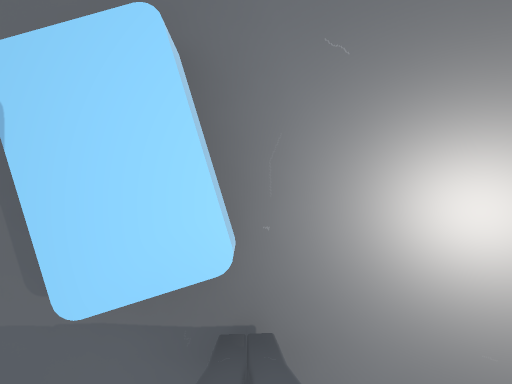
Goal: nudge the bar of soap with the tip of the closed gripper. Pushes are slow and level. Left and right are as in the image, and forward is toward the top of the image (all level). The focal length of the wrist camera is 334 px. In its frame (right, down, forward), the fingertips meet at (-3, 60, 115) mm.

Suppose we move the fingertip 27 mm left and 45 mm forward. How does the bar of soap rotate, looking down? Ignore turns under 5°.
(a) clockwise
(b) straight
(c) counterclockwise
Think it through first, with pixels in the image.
The push goes from (247, 365) to (169, 235).
In the image, it goes mostly up.
The center of mass is at (122, 163). Projected to the push's height, it's at (127, 165).
The push's line passes through the center of mass.
Pushing up, through the center of mass, slides it with almost no turn.
Answer: b
